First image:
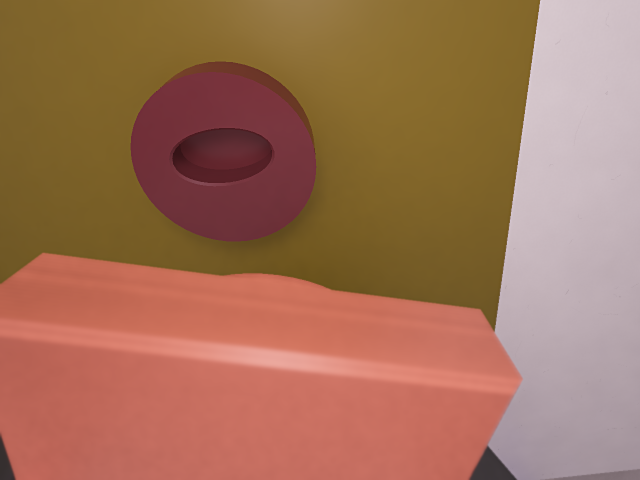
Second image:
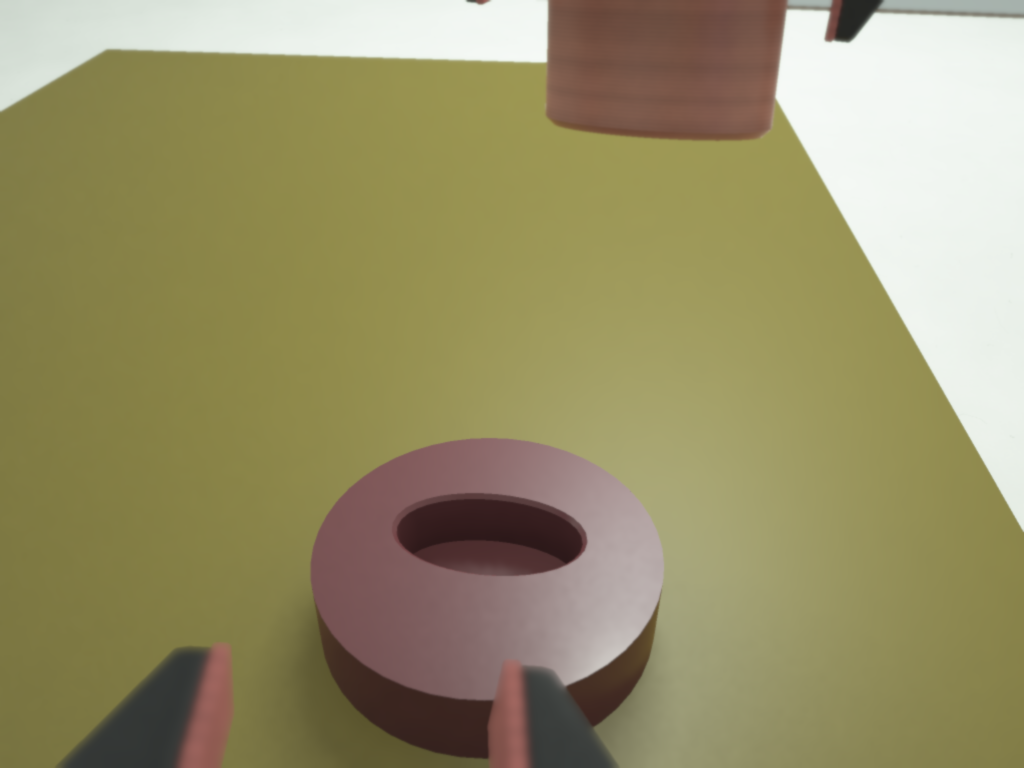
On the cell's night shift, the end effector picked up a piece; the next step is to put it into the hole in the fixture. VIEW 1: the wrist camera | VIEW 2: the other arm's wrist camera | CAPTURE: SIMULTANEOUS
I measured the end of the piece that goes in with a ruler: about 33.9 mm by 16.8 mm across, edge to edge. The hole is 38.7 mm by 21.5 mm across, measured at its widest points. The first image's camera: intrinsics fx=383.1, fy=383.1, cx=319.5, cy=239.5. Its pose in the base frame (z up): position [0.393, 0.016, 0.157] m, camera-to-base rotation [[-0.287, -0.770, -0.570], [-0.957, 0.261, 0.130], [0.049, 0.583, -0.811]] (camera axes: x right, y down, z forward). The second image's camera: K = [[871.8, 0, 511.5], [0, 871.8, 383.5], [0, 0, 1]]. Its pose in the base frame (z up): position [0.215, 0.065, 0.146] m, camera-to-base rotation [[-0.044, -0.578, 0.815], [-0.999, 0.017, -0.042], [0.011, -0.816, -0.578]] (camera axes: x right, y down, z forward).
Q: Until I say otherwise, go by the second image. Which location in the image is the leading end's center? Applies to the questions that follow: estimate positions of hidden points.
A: (653, 129)

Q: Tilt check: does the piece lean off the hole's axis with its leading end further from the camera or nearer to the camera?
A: Nearer

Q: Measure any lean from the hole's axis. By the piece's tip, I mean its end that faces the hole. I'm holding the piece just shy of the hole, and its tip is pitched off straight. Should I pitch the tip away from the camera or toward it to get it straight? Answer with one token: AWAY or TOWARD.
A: AWAY

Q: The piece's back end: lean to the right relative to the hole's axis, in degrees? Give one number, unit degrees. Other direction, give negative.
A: -1

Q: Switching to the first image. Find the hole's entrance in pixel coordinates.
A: (222, 158)

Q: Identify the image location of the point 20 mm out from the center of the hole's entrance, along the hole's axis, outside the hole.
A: (212, 182)

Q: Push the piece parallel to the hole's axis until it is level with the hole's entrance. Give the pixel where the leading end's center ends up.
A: (285, 144)

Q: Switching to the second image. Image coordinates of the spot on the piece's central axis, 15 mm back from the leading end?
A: (661, 20)

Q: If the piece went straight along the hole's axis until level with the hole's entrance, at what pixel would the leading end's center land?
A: (610, 537)

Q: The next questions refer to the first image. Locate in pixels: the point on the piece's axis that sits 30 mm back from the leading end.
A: (249, 449)

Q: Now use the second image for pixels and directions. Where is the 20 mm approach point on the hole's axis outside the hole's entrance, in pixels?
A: (488, 457)

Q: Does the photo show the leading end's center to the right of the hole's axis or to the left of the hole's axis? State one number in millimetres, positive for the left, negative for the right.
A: -24.9

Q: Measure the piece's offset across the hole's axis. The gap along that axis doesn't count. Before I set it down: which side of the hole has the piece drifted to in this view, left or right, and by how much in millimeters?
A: Right, 24.9 millimeters

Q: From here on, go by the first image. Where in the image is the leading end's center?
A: (274, 307)

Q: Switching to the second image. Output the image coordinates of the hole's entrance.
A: (489, 532)

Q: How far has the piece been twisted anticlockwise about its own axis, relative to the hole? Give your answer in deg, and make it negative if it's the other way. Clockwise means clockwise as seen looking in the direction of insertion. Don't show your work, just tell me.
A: -16

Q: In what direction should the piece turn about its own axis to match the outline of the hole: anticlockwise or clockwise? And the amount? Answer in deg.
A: Anticlockwise, 16 degrees

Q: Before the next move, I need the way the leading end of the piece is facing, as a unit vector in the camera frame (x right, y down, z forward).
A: [0.00, 0.90, 0.44]

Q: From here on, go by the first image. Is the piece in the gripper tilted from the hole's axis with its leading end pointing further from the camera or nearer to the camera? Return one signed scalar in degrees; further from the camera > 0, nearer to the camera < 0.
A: +8

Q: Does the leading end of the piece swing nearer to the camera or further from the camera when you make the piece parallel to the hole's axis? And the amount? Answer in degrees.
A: Nearer, 8 degrees

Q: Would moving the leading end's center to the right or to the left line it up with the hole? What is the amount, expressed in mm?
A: Left, 21.7 mm

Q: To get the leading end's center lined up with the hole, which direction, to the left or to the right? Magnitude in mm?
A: Left, 21.7 mm
